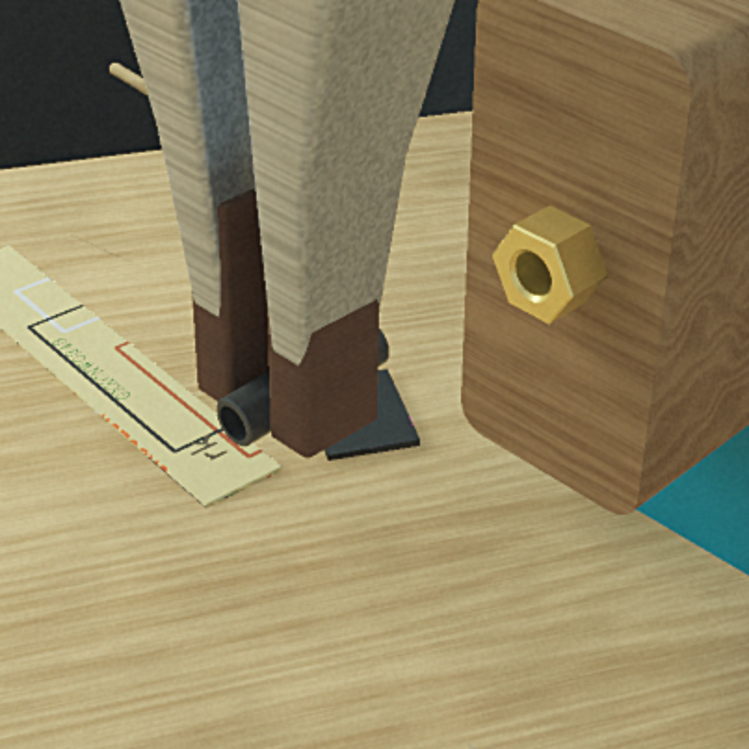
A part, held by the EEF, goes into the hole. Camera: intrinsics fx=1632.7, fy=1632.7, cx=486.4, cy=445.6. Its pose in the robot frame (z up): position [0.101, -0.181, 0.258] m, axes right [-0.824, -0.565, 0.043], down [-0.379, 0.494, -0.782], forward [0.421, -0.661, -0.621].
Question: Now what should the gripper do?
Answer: Shift the part 3.7 mm toward the bottom of the picture and 1.0 mm to the near side. Then guide it straight in.
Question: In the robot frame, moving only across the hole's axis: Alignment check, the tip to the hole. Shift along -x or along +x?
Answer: -x
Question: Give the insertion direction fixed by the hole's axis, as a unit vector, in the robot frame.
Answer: [-0.13, -0.99, 0.00]
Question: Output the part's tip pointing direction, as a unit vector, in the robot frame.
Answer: [-0.14, -0.99, 0.03]
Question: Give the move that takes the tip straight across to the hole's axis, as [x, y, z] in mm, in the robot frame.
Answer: [-3.3, 0.4, -1.9]
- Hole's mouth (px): [530, 275]
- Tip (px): [371, 341]
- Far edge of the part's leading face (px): [359, 348]
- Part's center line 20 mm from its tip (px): [283, 393]
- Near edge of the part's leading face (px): [384, 334]
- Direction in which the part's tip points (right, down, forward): [0.67, -0.46, 0.58]
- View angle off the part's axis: 56°
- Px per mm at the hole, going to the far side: 3.6
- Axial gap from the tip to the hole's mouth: 37.2 mm
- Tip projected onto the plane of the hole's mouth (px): [517, 259]
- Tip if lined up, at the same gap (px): [385, 359]
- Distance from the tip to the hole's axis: 3.9 mm
